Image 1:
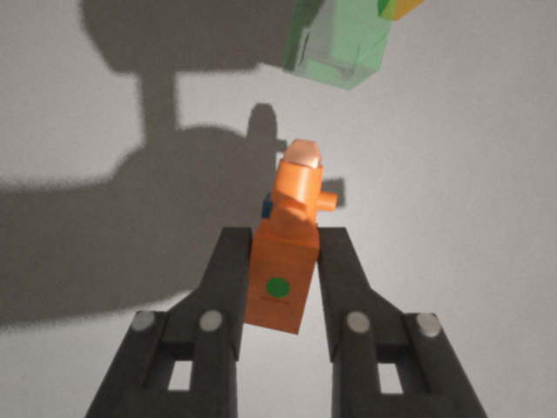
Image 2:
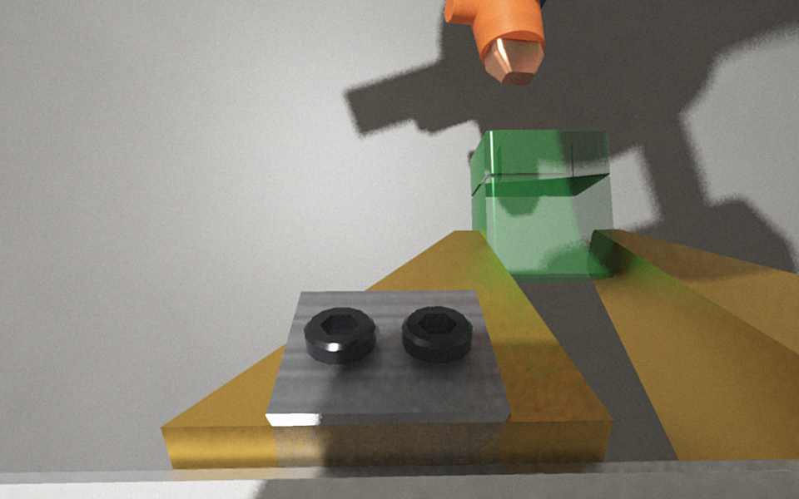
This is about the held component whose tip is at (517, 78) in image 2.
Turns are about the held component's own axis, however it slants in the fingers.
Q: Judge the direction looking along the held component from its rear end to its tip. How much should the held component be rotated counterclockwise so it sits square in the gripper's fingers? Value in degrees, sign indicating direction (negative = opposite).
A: -6
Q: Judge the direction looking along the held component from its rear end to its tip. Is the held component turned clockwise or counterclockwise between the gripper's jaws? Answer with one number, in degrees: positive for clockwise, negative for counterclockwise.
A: -6
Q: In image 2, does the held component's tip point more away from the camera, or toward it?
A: toward
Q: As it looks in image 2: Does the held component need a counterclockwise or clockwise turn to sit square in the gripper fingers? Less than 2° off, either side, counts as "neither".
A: counterclockwise
